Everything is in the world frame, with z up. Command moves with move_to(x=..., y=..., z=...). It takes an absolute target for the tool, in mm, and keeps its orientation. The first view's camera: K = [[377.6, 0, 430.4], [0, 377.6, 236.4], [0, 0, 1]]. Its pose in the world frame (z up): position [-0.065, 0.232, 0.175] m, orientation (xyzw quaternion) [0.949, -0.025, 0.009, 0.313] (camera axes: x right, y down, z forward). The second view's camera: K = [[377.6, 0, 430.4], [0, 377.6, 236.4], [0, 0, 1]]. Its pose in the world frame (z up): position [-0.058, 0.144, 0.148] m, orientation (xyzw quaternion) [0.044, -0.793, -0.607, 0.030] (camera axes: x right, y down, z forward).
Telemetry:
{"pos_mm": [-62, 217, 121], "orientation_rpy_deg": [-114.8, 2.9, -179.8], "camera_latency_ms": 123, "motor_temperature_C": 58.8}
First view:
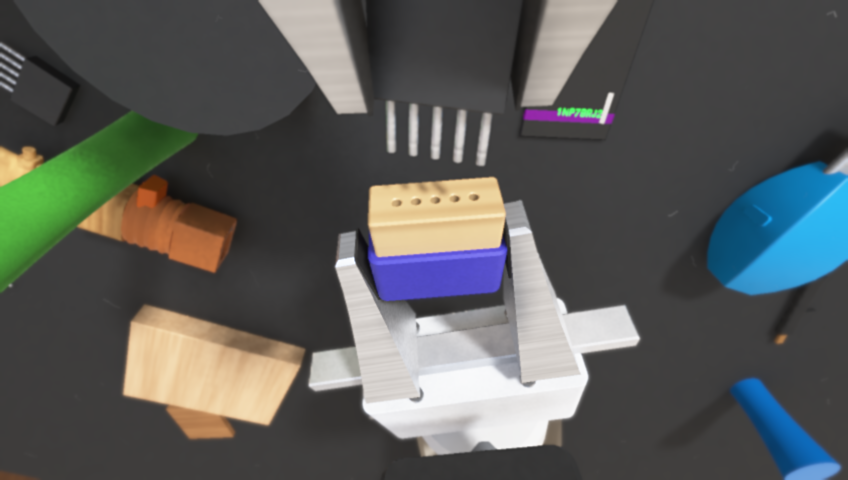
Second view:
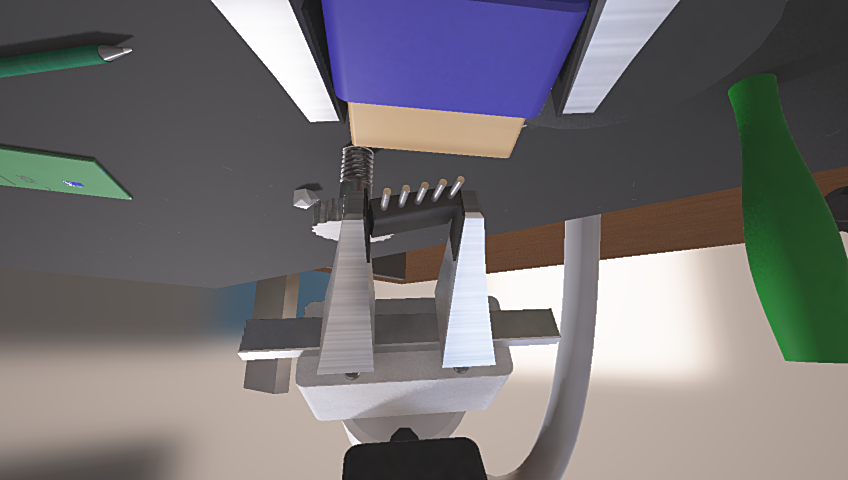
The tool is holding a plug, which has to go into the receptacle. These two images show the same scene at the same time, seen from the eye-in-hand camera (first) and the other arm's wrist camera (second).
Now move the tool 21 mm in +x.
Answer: move_to(x=-41, y=217, z=121)

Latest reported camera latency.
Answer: 123 ms

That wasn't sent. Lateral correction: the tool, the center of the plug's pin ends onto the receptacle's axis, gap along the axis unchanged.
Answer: move_to(x=-62, y=218, z=119)
